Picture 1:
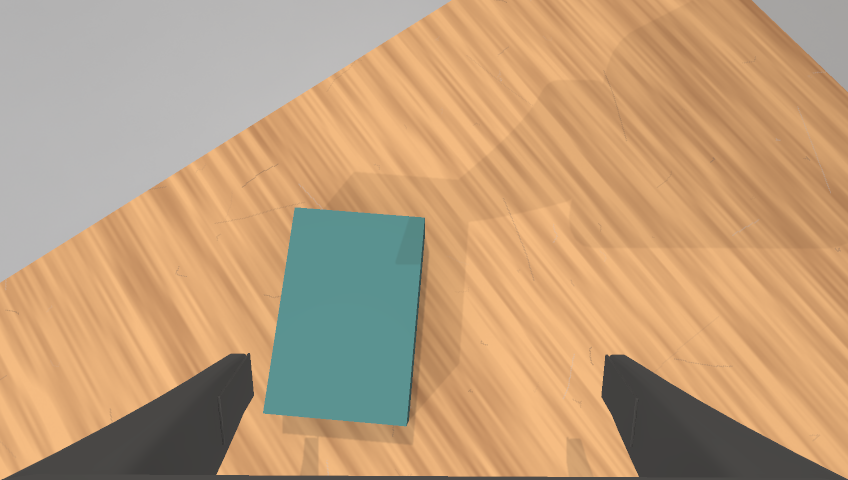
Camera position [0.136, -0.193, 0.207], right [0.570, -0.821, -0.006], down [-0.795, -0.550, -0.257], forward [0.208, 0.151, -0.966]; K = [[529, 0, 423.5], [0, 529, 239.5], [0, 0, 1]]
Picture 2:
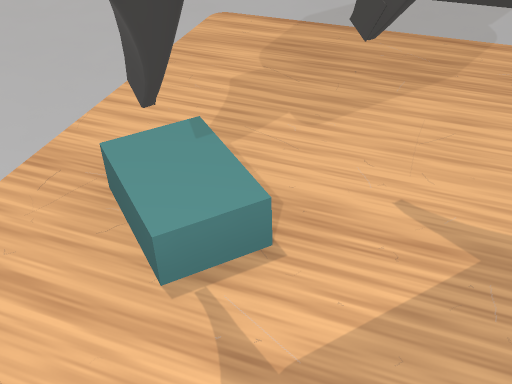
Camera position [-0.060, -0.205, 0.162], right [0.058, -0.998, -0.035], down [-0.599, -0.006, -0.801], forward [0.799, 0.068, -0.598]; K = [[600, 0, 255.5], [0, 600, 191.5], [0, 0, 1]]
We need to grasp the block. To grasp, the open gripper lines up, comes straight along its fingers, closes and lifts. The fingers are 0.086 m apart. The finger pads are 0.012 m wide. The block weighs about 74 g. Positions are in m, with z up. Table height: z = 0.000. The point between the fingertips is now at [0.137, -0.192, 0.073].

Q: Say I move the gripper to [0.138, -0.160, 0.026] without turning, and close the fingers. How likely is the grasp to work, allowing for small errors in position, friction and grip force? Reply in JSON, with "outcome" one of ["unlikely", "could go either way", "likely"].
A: {"outcome": "could go either way"}

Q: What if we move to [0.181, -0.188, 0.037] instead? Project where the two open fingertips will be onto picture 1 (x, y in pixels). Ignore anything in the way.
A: [364, 256] and [625, 257]

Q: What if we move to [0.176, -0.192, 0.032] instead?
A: [366, 277] and [623, 278]

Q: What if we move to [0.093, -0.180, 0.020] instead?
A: [190, 469] and [452, 470]
